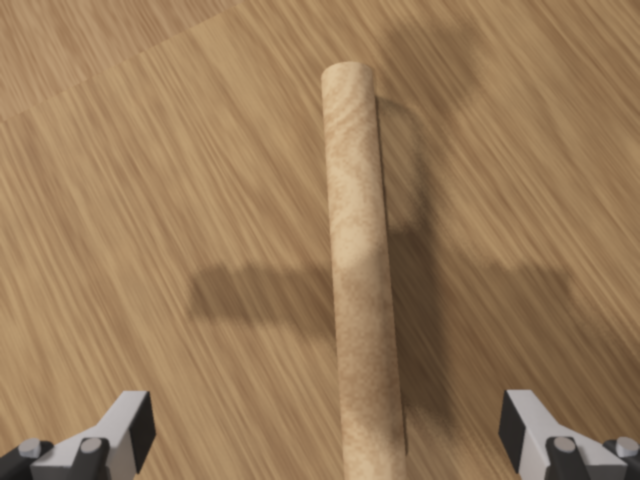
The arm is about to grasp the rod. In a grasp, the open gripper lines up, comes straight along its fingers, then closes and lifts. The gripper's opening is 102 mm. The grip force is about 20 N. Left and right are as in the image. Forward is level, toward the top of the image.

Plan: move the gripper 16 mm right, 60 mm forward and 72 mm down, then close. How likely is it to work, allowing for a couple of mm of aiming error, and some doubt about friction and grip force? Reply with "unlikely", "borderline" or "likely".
borderline

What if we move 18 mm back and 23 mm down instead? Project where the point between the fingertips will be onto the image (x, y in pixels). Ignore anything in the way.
(326, 463)

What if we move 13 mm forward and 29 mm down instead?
(326, 366)

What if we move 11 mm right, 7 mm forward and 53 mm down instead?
(354, 382)

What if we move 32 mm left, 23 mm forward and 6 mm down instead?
(224, 334)

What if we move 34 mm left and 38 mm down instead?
(233, 404)

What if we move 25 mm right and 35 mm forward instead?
(406, 293)
